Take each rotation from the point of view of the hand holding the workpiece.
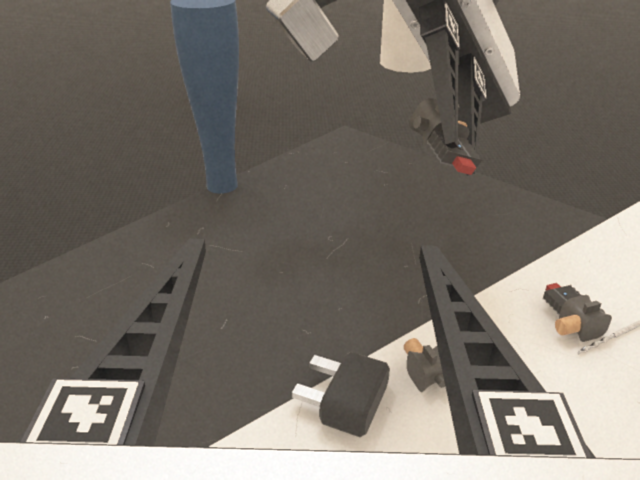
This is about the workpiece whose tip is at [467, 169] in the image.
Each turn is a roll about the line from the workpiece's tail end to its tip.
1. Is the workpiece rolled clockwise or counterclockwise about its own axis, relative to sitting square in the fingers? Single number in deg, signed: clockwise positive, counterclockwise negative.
30.5
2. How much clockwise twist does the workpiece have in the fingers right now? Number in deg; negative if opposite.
30.5
